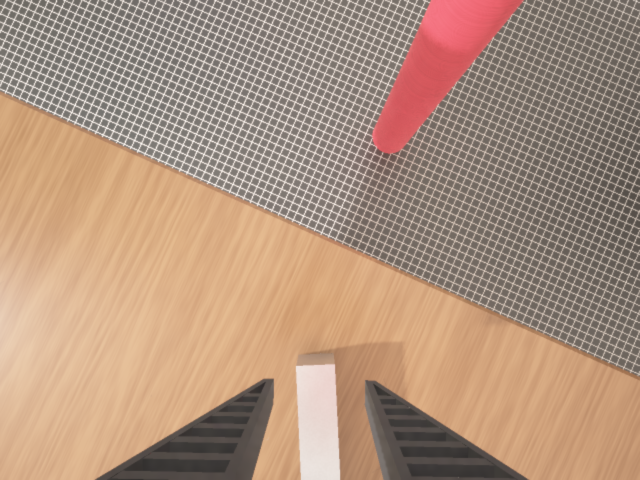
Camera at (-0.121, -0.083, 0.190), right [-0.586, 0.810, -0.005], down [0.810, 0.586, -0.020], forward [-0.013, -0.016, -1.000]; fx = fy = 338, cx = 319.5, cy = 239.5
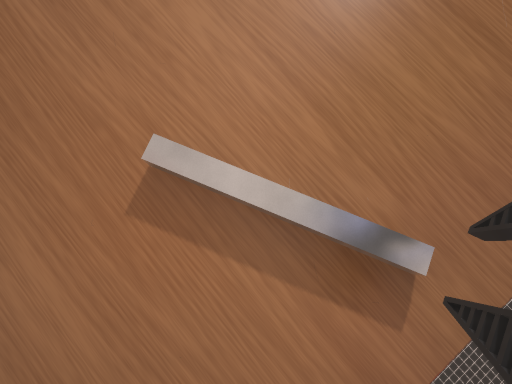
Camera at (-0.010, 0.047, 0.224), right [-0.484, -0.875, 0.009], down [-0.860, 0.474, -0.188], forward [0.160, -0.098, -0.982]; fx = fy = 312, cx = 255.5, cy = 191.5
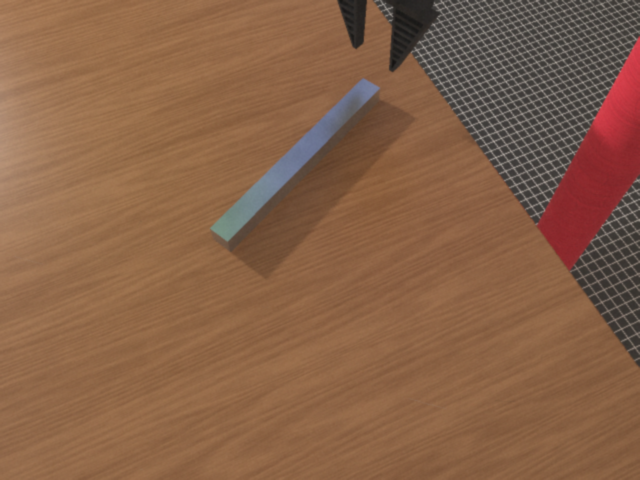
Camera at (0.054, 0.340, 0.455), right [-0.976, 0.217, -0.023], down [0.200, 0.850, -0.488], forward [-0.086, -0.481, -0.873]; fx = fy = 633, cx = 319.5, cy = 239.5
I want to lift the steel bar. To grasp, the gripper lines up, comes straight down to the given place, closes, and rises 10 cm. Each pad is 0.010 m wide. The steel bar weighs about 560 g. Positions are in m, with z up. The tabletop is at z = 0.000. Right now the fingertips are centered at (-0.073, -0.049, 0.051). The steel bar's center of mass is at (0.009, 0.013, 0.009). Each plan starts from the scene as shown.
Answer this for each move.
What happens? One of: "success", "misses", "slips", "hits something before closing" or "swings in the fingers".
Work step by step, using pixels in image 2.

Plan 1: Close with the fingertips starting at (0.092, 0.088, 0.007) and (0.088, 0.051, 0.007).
Open fingertips: (136, 154) and (184, 135)
Their height above the table: 0.007 m
Way in: clear.
The fingers overlap it by 0.011 m from their tips.
They meet a corner or a slope.
That's too steep for friction to hold.
Answer: slips

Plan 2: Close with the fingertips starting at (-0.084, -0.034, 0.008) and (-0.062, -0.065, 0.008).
Open fingertips: (413, 290) and (432, 240)
Their height above the table: 0.008 m
Way in: clear.
The fingers overlap it by 0.009 m from their tips.
Width at the pads: 0.019 m
Once gripped, the pads press on it head-on.
Weight: about 560 g
Center of mass: (283, 203), 0.101 m horizontally from the middle of where it's gripped
That's more twist than the pads can resist.
Answer: swings in the fingers

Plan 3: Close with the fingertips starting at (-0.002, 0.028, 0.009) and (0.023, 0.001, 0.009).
Open fingertips: (270, 227) and (288, 178)
Their height above the table: 0.009 m
Way in: clear.
The fingers overlap it by 0.009 m from their tips.
Width at the pads: 0.019 m
Once gripped, the pads press on it head-on.
Weight: about 560 g
Center of mass: (283, 203), 0.002 m horizontally from the middle of where it's gripped
The pads can hold that.
Answer: success
